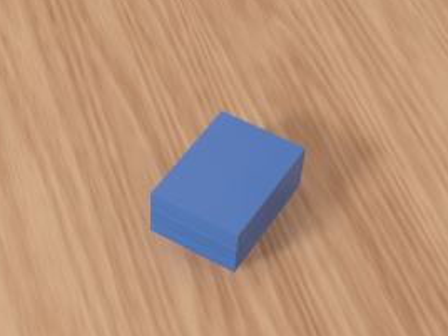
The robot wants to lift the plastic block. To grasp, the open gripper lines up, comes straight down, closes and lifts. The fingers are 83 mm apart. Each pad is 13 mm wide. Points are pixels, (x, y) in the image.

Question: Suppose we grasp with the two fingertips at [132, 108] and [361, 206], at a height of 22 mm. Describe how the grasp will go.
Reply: The fingers miss it, and close on air.
